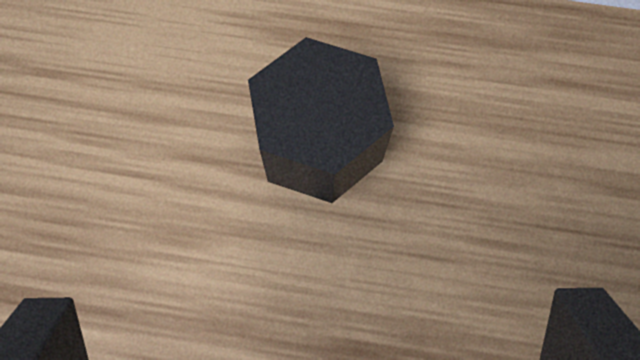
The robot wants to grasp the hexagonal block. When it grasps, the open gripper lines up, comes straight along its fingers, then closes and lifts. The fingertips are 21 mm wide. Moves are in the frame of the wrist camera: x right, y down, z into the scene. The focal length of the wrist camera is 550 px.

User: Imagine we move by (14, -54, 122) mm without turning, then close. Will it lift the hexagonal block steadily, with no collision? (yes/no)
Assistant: yes
